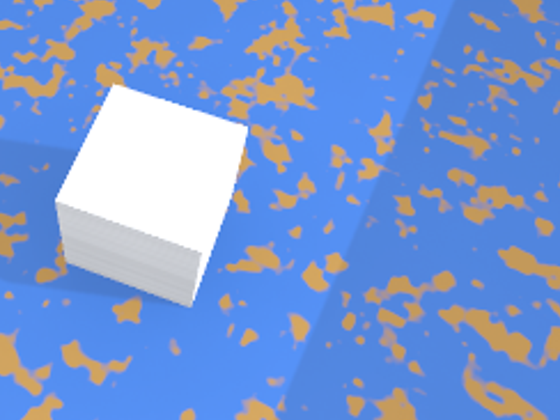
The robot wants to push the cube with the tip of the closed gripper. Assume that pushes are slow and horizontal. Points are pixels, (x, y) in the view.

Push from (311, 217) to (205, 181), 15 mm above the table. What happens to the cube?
It slides, and turns counterclockwise by about 30° (seen from above).
